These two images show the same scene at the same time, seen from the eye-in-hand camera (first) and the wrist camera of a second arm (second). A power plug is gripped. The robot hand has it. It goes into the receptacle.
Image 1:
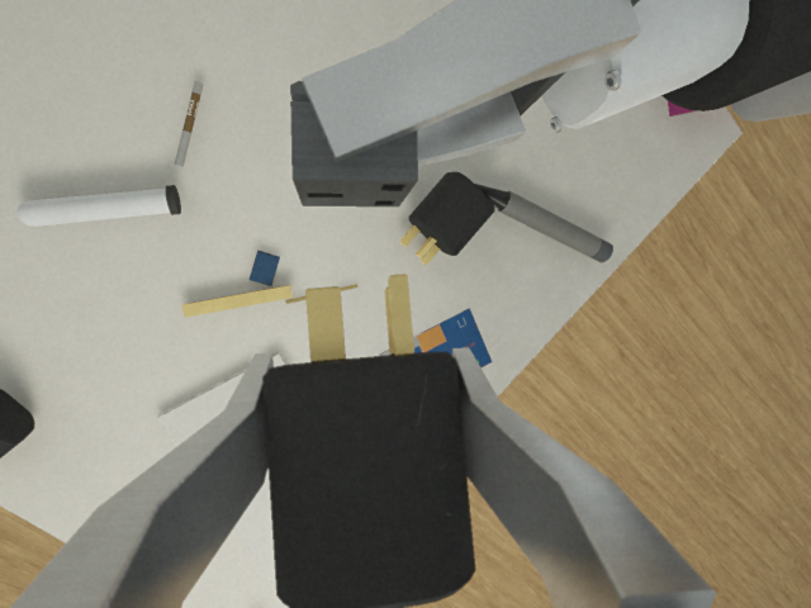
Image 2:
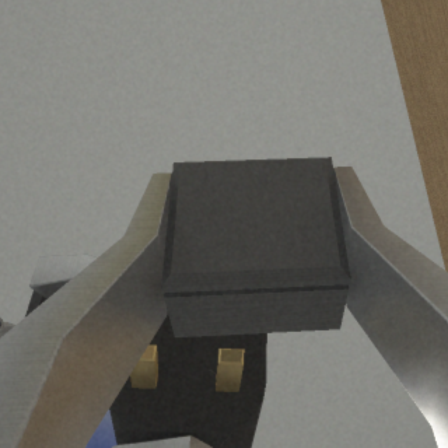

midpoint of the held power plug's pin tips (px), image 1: [354, 285]
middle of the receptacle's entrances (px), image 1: [353, 195]
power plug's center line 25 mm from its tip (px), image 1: [363, 391]
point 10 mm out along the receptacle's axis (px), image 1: [354, 232]
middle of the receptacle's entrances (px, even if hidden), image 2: [256, 270]
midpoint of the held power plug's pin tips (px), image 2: [191, 318]
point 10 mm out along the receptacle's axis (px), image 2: [257, 291]
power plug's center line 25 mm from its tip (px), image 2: [190, 360]
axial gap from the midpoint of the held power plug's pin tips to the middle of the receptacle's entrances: 2.47 cm
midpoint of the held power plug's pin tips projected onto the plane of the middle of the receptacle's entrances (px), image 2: [181, 270]
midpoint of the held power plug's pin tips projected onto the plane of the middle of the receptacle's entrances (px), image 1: [352, 181]

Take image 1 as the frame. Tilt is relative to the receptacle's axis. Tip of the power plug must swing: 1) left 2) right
2

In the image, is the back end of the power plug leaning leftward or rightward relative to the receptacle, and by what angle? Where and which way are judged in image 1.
Rightward, 3°

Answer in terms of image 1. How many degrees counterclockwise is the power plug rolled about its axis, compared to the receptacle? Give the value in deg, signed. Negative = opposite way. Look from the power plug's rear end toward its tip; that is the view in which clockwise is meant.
3

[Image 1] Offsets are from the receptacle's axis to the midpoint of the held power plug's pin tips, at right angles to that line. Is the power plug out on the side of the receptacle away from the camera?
No

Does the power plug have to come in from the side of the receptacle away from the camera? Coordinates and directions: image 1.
No

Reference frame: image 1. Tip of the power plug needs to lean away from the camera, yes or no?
No

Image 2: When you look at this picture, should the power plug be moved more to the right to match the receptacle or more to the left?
right

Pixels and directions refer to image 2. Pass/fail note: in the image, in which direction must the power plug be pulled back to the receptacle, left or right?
Right
